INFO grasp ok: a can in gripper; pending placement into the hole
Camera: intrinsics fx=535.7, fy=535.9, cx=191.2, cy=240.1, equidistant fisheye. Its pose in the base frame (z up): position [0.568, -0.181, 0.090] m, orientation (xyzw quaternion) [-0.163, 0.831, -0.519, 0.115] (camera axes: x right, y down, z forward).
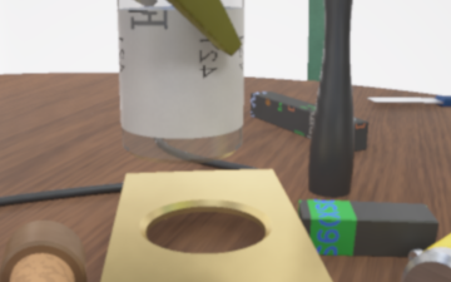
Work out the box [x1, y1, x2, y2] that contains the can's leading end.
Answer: [129, 133, 235, 164]
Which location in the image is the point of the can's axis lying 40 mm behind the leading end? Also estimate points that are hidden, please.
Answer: (180, 21)
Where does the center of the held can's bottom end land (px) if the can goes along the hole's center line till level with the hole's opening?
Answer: (184, 227)
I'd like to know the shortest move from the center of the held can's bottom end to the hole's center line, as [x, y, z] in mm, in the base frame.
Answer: [-5.5, -5.5, 0.0]
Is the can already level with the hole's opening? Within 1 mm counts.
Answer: No
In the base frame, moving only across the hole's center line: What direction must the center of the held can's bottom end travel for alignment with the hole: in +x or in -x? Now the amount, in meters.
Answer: -x, 0.0055 m
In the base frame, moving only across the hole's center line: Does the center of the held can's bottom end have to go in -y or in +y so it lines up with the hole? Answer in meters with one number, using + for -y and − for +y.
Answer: 0.0055
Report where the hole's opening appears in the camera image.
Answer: (205, 223)
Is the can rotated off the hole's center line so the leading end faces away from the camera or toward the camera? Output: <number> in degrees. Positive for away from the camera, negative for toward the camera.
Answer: 1
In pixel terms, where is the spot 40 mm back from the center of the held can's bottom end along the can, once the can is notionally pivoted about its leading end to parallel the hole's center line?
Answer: (178, 21)
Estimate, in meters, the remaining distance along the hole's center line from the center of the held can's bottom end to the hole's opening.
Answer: 0.0281 m
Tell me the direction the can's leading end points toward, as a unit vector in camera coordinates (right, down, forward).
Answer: [0.01, 0.89, 0.45]
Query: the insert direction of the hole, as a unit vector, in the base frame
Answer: [0.00, 0.00, -1.00]
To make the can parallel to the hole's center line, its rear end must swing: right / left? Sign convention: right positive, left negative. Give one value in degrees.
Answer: -1
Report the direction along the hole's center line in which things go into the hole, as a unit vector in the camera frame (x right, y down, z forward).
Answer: [0.02, 0.90, 0.44]
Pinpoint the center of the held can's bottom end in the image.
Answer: (182, 147)
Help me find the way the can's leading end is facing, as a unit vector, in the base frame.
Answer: [0.02, -0.01, -1.00]
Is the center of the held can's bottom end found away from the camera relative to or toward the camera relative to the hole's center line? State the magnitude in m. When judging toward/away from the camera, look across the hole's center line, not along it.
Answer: Toward, 0.0029 m
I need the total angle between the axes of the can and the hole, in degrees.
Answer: 1°
